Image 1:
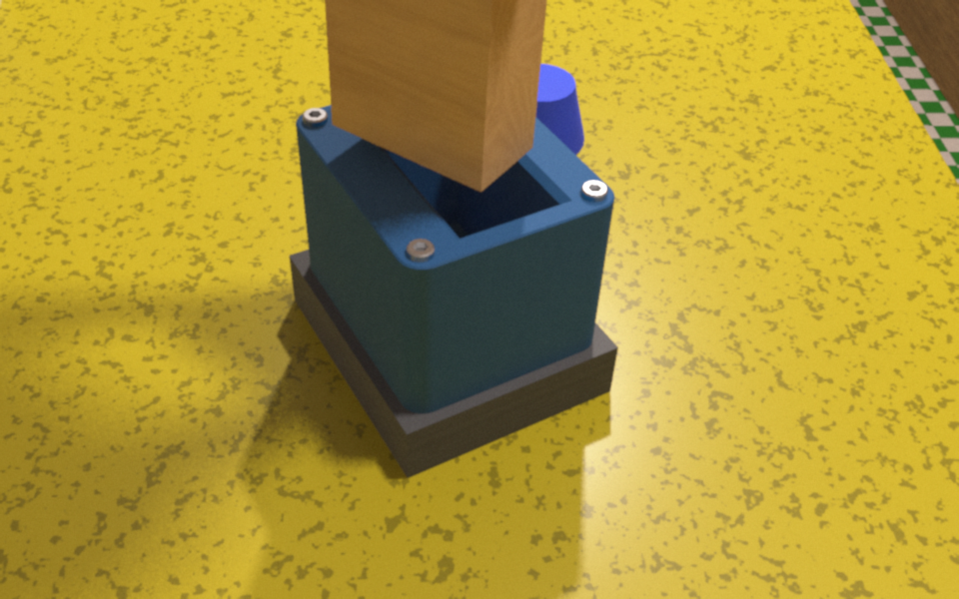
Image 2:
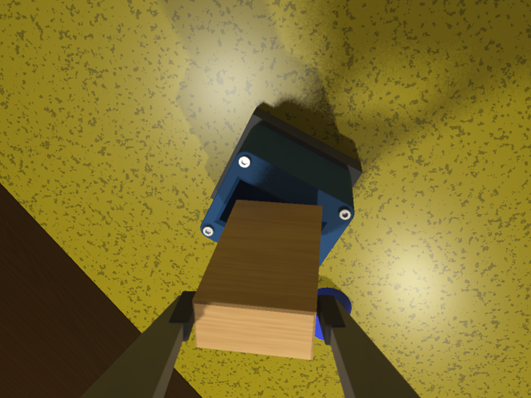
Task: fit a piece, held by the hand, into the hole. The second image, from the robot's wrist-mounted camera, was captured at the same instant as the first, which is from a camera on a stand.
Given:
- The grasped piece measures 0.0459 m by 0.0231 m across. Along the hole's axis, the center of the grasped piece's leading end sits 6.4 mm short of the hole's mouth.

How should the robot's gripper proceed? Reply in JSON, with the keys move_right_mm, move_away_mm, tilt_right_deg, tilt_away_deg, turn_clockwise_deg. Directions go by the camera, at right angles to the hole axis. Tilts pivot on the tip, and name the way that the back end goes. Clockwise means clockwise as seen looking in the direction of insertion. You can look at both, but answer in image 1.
{"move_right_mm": 7.4, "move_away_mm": 0.4, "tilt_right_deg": -1, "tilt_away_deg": 0, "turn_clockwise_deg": 26}

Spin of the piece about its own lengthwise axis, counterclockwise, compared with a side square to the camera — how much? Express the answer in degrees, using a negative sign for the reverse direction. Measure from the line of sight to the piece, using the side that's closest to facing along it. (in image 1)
-36
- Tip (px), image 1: (431, 138)
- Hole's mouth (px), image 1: (460, 159)
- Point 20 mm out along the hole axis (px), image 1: (462, 92)
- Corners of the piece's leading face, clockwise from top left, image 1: (337, 127), (388, 91), (527, 150), (479, 191)
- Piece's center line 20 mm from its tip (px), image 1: (432, 69)
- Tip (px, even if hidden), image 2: (278, 221)
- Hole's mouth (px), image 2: (269, 222)
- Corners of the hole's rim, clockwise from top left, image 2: (239, 180), (322, 223), (297, 261), (218, 220)
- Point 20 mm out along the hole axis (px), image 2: (264, 240)
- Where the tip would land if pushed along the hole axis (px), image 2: (280, 215)
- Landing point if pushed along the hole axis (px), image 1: (431, 159)

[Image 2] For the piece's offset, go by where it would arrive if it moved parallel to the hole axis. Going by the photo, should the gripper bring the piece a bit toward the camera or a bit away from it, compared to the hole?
A bit away from the camera, 6 mm.
